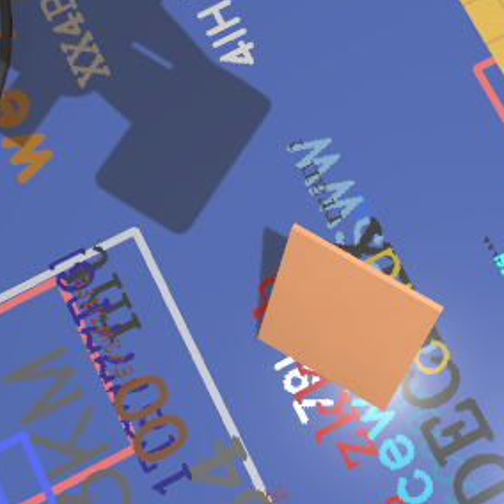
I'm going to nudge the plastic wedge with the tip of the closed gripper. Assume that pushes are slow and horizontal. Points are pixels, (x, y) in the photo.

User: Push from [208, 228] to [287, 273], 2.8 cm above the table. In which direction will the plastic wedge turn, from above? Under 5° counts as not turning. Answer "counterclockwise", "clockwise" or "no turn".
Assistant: no turn
